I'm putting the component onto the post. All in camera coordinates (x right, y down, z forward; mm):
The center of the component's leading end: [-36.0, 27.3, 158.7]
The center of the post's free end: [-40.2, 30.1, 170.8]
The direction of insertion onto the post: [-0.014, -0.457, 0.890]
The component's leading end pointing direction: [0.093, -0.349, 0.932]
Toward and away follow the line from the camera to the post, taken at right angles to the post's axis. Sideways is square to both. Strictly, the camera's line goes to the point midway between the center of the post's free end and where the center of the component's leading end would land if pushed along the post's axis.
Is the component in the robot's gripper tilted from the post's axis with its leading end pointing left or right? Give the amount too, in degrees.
Right, 8°
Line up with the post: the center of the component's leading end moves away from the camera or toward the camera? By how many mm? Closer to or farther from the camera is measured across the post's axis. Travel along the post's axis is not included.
Away, 9.0 mm
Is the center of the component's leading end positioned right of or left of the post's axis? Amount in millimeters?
Right, 1.1 mm
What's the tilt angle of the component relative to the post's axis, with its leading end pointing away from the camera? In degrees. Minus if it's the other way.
4
